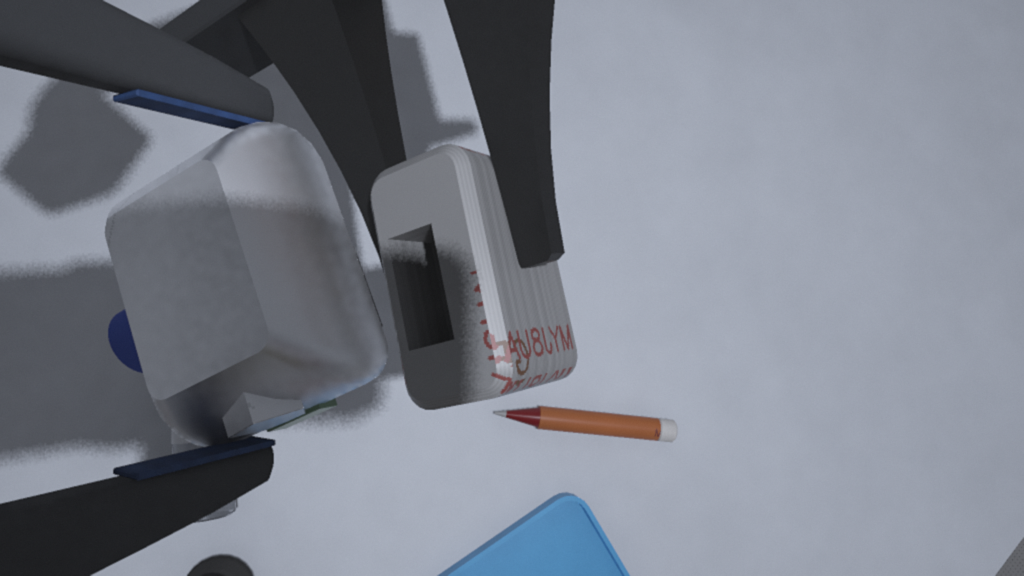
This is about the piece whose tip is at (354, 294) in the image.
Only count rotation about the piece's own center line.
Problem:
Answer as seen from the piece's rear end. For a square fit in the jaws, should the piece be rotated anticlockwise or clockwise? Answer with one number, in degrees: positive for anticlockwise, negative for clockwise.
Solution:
-24

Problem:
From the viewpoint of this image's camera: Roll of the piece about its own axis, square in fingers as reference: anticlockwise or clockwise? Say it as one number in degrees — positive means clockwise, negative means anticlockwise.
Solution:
-24

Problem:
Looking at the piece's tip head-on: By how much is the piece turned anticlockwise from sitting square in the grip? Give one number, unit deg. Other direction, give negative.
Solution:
-24

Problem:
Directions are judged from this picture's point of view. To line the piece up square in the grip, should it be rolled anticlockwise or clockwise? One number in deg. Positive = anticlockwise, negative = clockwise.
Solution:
-24
